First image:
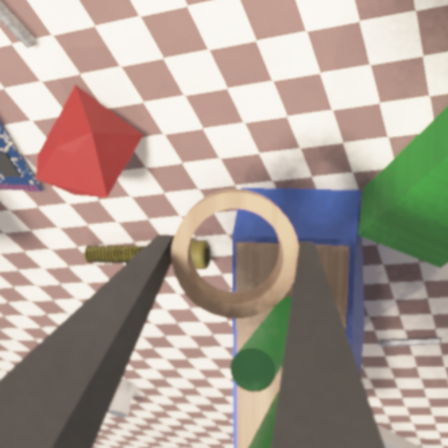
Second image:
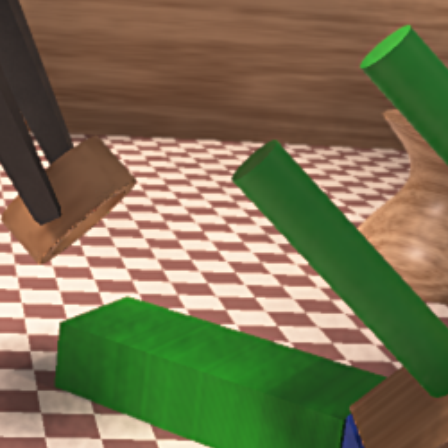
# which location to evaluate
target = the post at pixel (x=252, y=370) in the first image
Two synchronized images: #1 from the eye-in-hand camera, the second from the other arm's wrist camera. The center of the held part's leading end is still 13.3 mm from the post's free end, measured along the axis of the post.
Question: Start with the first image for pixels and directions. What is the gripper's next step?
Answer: Swing the held part's rear end 14° left, pivoting on its leading end. Shift the held part 35 mm down in the image. Then guide it straight on.
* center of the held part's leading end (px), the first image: (235,248)
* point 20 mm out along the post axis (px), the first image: (234,397)
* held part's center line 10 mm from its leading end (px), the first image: (235,255)
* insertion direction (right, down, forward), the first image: [0.20, -0.25, 0.95]
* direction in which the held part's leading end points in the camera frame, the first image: [-0.05, -0.25, 0.97]
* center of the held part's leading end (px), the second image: (88,223)
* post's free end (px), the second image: (253,160)
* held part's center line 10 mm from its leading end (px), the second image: (57,188)
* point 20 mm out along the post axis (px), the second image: (189,89)
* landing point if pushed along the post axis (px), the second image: (130,268)
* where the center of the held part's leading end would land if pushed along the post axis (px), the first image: (247,240)
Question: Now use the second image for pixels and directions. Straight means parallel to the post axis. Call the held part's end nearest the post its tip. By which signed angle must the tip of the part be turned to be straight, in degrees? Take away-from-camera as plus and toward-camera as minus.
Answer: +14°
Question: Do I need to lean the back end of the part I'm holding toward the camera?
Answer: Yes.
